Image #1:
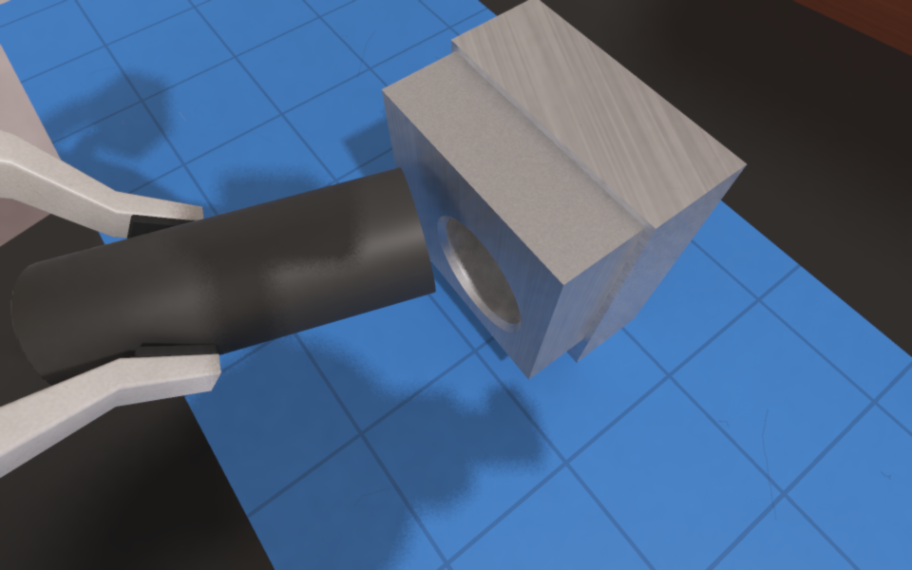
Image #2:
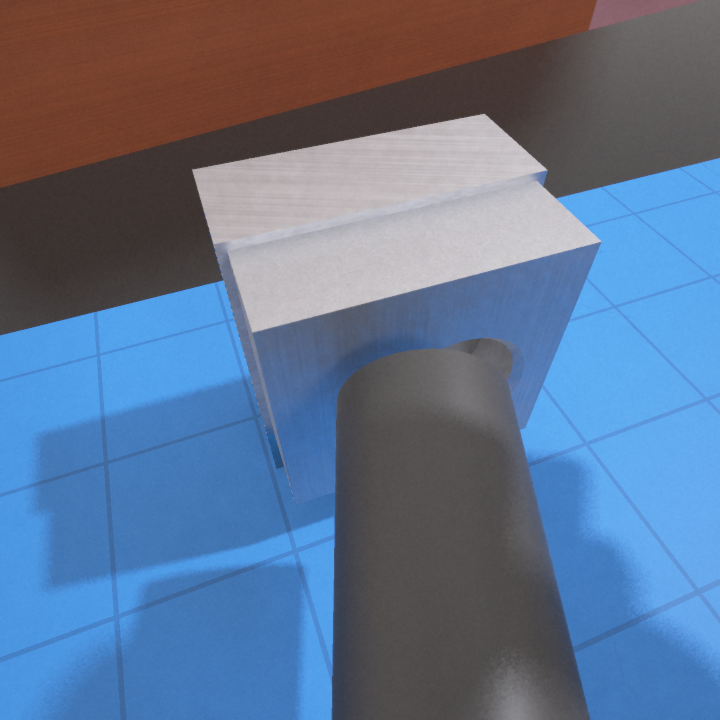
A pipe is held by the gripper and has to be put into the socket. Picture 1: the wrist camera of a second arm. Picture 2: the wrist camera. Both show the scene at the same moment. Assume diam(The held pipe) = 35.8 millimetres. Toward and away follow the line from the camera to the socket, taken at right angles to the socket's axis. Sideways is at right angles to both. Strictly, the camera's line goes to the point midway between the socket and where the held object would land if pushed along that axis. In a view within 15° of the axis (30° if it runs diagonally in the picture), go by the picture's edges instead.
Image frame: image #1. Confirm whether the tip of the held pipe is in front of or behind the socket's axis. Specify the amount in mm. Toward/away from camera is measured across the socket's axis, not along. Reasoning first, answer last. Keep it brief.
Image #1: tip at [417, 231], socket at [476, 275]
Image #2: tip at [422, 404], socket at [448, 397]
Let g be the gap along the axis, d the offset away from image #1's camera, and s the offset downward in image #1
s ≈ -20.3 mm
In image #1 it looks 7.0 mm out along the axis: 0.95 g + 0.3 d + 0.02 s = 7.0
In image #2 it looks -5.5 mm across the axis (right is positive): -0.76 d + 0.65 s = -5.5
Solving: g = 11.0 mm, d = -10.1 mm
=> In front, 10.1 mm

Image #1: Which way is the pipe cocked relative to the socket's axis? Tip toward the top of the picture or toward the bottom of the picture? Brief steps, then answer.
Tip at [417, 231]
50 mm back along its center line: [238, 280]
If it were straight, that would be at [255, 330]
The difference has a component of 54.8 px toward the top of the picture
At about 3.86 px/mm, that's 54.8 / 3.86 = 14.2 mm
Its rear end leans asin(14.2 / 50) = 16° that way, so its tip points toward the bottom of the picture
=> Down

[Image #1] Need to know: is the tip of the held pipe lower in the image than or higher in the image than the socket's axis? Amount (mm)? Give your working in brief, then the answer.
Tip at [417, 231], socket at [476, 275]
Gap along the axis ≈ 10.9 mm
Pushed straight in, it lands at [449, 211]
Its miss has a component of 69.0 px toward the top of the picture
Scale that way ≈ 3.39 px/mm
Offset = 69.0 / 3.39 = 20.4 mm
=> Higher, 20.4 mm

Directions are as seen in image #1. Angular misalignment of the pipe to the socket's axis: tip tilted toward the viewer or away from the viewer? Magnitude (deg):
Toward, 9 degrees
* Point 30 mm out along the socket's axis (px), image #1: [394, 330]
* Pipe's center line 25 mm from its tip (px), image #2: [435, 520]
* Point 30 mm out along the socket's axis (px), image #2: [509, 502]
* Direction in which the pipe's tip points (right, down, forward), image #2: [-0.02, -0.77, 0.64]
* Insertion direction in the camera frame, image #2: [-0.34, -0.72, 0.61]
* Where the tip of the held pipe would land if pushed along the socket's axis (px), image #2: [402, 366]
